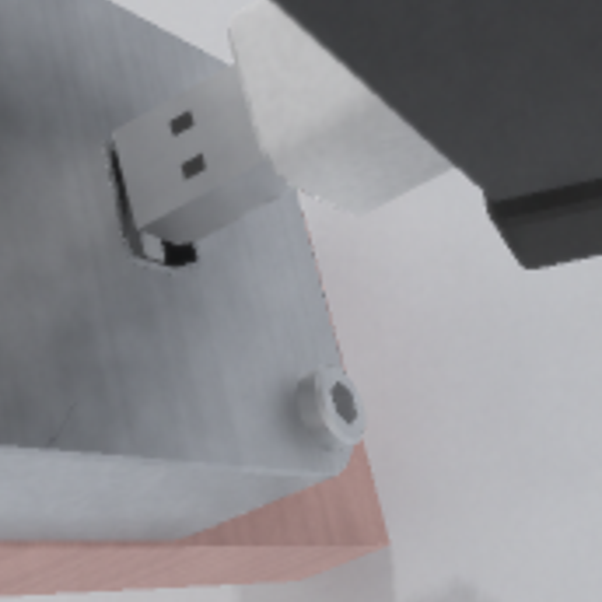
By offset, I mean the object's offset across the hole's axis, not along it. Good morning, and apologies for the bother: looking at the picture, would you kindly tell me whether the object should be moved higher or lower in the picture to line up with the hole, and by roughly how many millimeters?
Lower, by 1.2 mm

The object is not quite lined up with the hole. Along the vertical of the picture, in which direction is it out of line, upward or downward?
Upward

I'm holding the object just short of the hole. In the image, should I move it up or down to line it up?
down

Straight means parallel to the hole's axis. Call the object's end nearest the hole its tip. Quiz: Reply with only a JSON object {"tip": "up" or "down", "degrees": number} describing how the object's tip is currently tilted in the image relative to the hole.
{"tip": "down", "degrees": 3}
